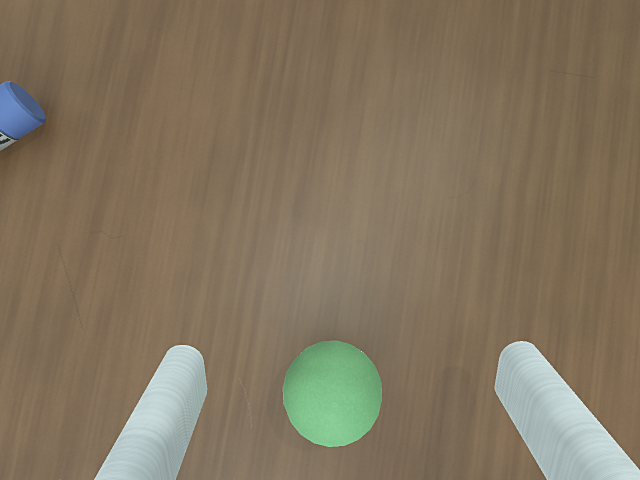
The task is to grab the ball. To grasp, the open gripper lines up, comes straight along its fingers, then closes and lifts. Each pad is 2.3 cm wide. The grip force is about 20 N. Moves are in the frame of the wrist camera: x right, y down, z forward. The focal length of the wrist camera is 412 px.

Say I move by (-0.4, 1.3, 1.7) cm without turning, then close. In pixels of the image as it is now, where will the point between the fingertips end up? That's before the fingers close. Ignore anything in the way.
(335, 391)

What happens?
It's held firmly, and lifts cleanly.

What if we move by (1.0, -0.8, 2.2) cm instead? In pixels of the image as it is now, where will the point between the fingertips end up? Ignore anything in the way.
(374, 330)

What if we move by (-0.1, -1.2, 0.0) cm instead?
(347, 334)

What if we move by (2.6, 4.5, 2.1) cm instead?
(415, 472)
